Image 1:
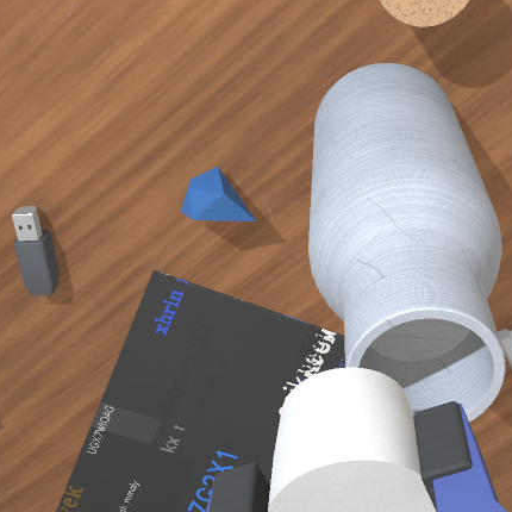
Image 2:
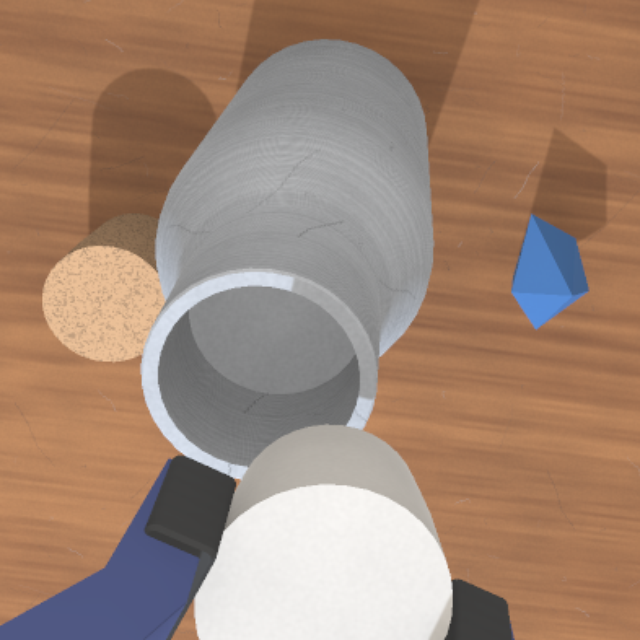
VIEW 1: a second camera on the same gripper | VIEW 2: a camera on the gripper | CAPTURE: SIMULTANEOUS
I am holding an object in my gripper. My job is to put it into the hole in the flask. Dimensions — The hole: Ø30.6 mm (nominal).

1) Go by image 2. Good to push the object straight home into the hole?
Not yet. Swing the object's back end 2.1 deg left and 7.4 deg farther from the camera, pivoting on its leading end. Move the object 14 mm left and 12 mm closer to the camera. Then guide it straight in.
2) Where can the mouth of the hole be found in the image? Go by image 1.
x=425, y=375
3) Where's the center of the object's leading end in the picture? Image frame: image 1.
x=345, y=413
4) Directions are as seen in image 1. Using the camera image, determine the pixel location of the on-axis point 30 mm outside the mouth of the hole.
x=443, y=481
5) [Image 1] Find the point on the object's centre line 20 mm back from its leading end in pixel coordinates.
x=353, y=500
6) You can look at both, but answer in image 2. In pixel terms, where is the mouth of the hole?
x=259, y=379
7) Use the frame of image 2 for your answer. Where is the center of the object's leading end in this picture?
x=327, y=511
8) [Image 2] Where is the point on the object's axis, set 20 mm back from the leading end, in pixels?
x=325, y=589
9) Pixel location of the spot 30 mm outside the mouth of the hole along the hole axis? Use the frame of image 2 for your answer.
x=226, y=494
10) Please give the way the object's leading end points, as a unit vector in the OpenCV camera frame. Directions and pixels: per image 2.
[-0.09, -0.15, 0.98]
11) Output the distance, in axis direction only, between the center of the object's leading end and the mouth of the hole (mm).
13 mm
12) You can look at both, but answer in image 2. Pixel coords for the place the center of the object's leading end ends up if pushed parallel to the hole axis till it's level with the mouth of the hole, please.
x=333, y=462
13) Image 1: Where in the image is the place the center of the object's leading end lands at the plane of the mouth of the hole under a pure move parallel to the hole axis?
x=344, y=371
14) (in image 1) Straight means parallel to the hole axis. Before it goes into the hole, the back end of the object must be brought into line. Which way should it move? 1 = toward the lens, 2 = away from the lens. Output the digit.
1
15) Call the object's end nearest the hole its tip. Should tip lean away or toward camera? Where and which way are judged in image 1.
away
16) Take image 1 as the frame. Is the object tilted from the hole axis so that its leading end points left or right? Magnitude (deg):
left, 2.1 deg
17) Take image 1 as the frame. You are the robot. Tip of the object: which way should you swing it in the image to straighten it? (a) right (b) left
a
